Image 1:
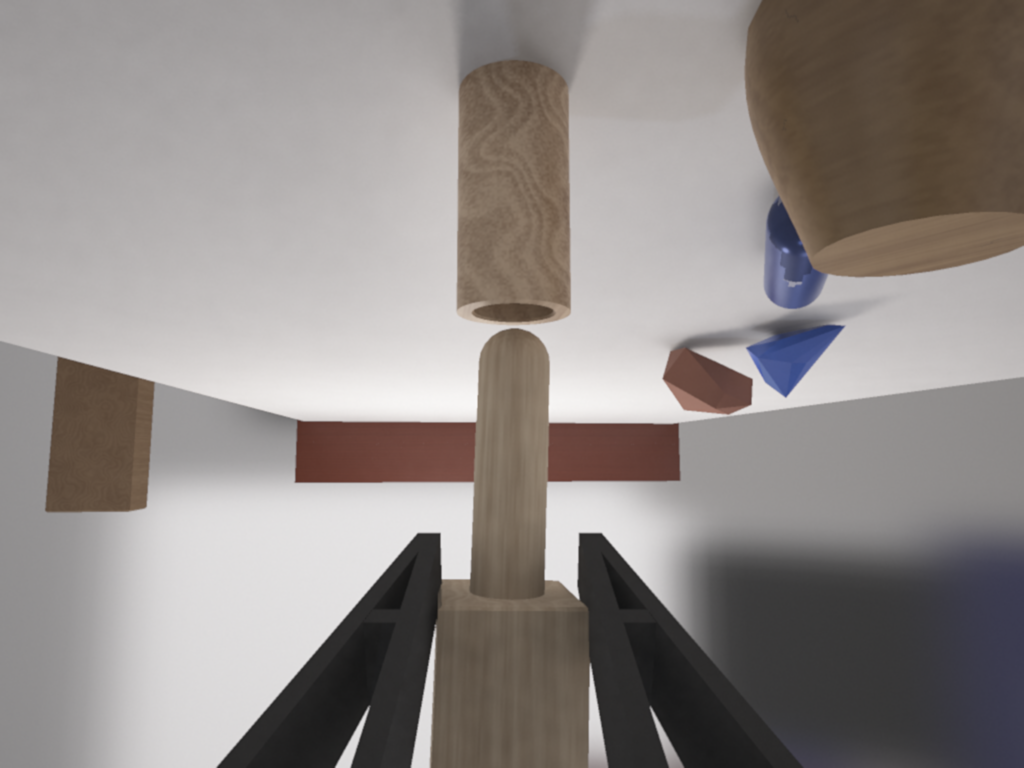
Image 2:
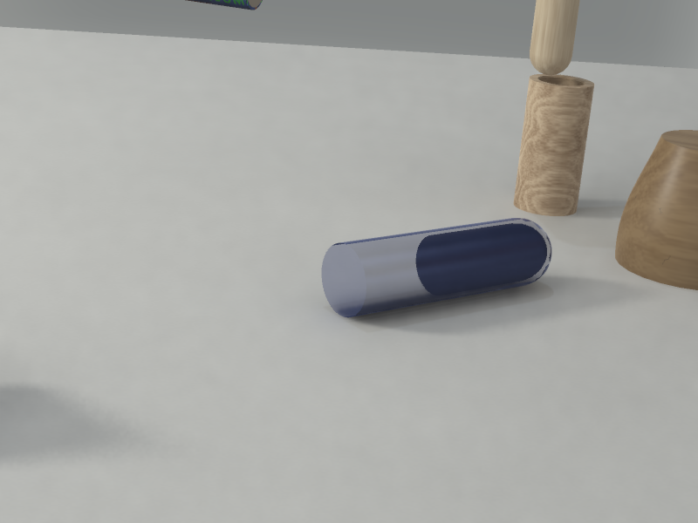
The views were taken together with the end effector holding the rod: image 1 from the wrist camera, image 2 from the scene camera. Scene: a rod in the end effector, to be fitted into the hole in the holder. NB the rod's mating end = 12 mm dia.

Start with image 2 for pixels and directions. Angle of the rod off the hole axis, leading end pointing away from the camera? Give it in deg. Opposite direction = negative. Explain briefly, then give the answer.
If it were straight, the rod would be seen about 80° from end-on
It's seen about 82° from end-on
Its tail end leans 82 - 80 = 2° away from the camera, so its leading end points towards the camera
So: -2
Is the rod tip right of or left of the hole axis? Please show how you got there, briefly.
Leading end at (548, 74), hole at (561, 80)
Gap along the axis ≈ 1.7 mm
Pushed straight in, it lands at (547, 80)
Its miss has a component of 14.4 px left
Scale that way ≈ 3.57 px/mm
Offset = 14.4 / 3.57 = 4.0 mm
So: left
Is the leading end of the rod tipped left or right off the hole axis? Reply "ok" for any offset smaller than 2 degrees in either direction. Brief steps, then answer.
Leading end at (548, 74)
10 mm back along its center line: (552, 39)
If it were straight, that would be at (552, 39)
The difference has a component of 0.1 px right
At about 3.6 px/mm, that's 0.1 / 3.6 = 0.0 mm
Its tail end leans asin(0.0 / 10) = 0° that way
So: ok
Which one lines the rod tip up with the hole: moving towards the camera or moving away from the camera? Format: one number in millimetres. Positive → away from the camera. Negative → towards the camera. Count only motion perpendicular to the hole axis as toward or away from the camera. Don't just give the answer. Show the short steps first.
Image 2: leading end at (548, 74), hole at (561, 80)
Image 1: leading end at (515, 329), hole at (513, 313)
Let g be the gap along the axis, d the offset away from image 2's camera, and s the offset to the right in image 2
s ≈ -4.1 mm
In image 2 it looks 1.3 mm out along the axis: 0.98 g + 0.18 d = 1.3
In image 1 it looks 0.3 mm across the axis (right is positive): -0.91 d + 0.41 s = 0.3
Solving: g = 1.7 mm, d = -2.2 mm
So: 2.2
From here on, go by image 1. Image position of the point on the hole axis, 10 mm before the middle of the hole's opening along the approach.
(513, 375)
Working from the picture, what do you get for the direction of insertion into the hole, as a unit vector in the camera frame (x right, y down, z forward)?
[0.00, -0.99, 0.11]
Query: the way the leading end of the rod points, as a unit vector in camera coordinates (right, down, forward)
[0.03, -0.99, 0.13]
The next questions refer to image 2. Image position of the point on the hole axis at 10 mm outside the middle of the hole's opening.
(566, 45)
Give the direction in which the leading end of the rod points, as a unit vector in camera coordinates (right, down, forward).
[-0.09, 0.95, 0.28]
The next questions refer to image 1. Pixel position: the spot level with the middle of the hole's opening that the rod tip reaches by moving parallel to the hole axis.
(515, 319)
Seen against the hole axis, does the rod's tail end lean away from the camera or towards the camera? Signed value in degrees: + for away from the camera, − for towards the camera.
-1
